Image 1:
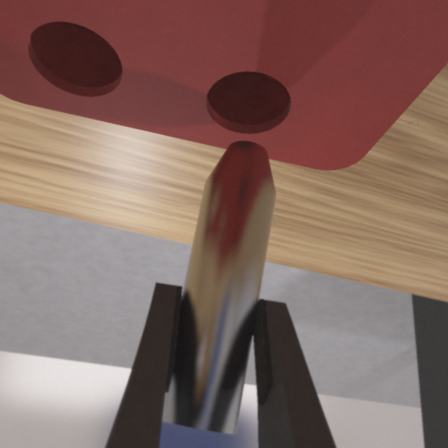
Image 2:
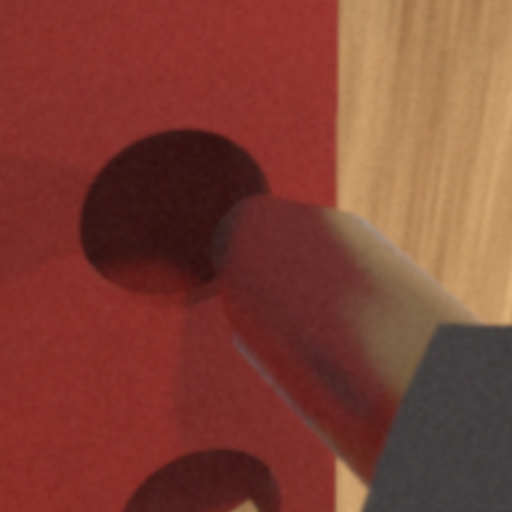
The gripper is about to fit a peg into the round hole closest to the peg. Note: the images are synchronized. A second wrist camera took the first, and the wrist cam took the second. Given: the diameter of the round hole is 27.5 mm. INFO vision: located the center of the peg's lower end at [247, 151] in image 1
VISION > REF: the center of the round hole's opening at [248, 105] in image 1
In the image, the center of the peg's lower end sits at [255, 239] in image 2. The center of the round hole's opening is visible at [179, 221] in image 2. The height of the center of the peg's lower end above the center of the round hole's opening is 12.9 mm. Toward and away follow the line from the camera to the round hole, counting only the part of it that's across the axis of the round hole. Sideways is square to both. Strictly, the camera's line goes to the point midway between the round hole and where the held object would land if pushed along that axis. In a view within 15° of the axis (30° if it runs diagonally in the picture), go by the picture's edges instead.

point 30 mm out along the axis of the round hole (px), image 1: [243, 184]
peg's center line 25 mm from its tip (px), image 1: [234, 222]
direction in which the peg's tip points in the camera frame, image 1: [0.18, -0.96, 0.22]
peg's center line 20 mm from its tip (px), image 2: [334, 316]
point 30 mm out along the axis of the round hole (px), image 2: [253, 328]
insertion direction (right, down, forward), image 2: [-0.47, -0.55, 0.69]
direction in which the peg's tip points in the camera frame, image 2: [-0.60, -0.57, 0.56]
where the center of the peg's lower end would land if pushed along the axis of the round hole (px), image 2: [223, 198]
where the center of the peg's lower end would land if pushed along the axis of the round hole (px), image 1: [249, 120]
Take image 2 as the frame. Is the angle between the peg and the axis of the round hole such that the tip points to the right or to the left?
left
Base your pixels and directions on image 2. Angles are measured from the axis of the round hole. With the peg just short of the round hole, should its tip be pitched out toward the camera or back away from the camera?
Back away from the camera
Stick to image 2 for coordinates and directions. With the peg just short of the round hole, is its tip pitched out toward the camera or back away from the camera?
Out toward the camera
